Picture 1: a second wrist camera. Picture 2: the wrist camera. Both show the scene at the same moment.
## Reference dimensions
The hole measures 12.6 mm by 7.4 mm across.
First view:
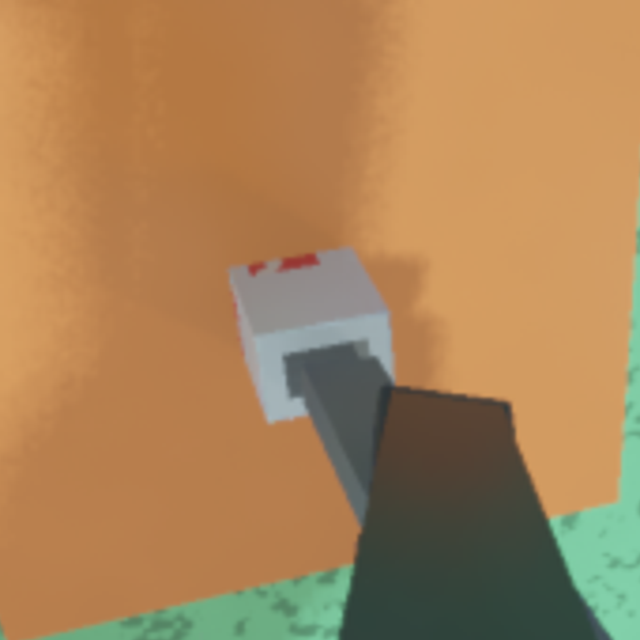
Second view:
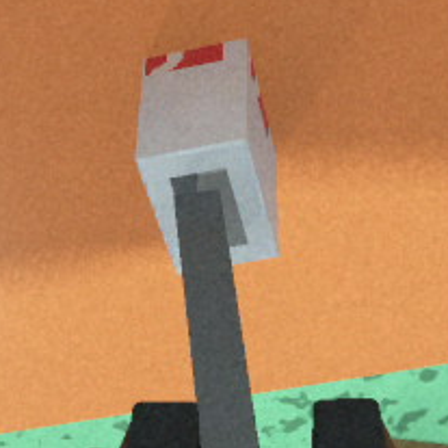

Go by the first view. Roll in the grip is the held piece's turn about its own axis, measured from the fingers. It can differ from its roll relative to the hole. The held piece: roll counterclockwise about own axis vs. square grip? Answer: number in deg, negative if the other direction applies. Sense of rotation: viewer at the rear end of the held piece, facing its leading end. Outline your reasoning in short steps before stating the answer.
Across its leading end, its midline runs from (301, 382) to (377, 375)
Square in the fingers, that would run from (301, 378) to (376, 379)
So it's rolled about 6° counterclockwise
Answer: 6
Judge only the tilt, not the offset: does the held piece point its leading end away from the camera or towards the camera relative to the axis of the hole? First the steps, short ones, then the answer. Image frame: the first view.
If it were straight, the held piece would be seen about 33° from end-on
It's seen about 27° from end-on
Its rear end leans 33 - 27 = 6° towards the camera, so its leading end points away from the camera
Answer: away
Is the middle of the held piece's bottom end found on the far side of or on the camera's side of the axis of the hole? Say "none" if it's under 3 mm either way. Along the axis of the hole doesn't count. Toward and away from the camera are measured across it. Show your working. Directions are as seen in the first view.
The first view: leading end at (339, 378), hole at (328, 368)
The second view: leading end at (202, 227), hole at (209, 212)
Let g be the gap along the axis, d the offset away from the first view's camera, and s the offset to the right in the first view
s ≈ 0.9 mm
In the first view it looks 1.9 mm out along the axis: 0.53 g + 0.85 d = 1.9
In the second view it looks -0.8 mm across the axis (right is positive): -0.85 d + 0.53 s = -0.8
Solving: g = 1.2 mm, d = 1.5 mm
Answer: none
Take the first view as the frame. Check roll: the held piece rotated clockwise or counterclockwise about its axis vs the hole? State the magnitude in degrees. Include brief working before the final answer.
Across its leading end, its midline runs from (301, 382) to (377, 375)
Matched to the hole, that would run from (302, 386) to (376, 371)
So it's rolled about 6° clockwise
Answer: 6° clockwise
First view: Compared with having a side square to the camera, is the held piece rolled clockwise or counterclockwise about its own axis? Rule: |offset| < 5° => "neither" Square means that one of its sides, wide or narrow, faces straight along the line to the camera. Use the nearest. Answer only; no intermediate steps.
clockwise
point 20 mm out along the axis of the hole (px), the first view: (363, 443)
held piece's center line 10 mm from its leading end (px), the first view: (355, 408)
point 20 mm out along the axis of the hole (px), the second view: (206, 319)
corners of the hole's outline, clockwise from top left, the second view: (168, 178), (226, 167), (248, 243), (194, 253)
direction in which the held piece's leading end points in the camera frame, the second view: [-0.12, -0.76, 0.64]
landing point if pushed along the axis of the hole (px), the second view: (203, 221)
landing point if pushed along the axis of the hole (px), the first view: (337, 374)
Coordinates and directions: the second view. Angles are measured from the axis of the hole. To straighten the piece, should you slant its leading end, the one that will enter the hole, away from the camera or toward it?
toward
